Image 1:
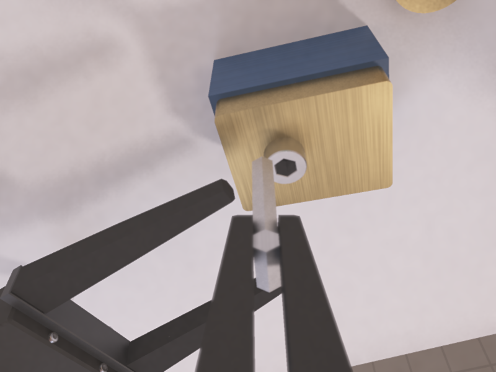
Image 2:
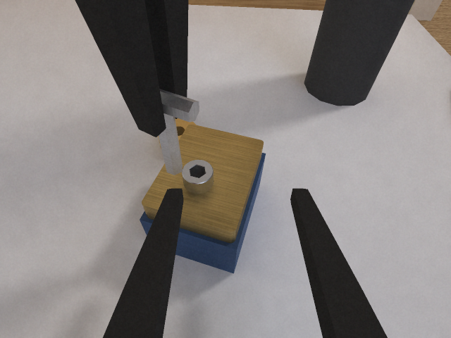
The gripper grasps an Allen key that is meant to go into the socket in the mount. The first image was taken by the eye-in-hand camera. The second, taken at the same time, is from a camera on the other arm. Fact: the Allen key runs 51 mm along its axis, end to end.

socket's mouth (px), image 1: x=285, y=168
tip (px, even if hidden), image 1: x=262, y=165
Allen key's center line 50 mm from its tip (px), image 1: x=266, y=259
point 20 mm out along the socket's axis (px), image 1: x=289, y=198
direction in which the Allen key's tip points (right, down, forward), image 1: [0.00, -0.64, 0.77]
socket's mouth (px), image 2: x=197, y=170
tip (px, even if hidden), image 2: x=174, y=169
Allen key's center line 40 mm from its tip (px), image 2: x=163, y=112
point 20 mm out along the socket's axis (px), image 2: x=195, y=147
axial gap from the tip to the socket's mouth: 8 mm
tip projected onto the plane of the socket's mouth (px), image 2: x=176, y=177
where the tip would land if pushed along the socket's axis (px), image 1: x=262, y=154
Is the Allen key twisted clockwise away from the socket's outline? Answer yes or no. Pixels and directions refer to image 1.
Yes
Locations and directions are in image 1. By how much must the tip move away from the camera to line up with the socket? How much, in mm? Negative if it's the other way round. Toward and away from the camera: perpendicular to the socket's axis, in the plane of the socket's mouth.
9
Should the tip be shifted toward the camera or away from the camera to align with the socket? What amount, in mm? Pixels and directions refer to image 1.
away, 9 mm
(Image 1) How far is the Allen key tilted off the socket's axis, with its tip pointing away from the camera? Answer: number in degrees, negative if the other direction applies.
0
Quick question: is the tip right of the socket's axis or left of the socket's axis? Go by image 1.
left
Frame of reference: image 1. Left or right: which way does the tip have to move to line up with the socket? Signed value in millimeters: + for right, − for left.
10
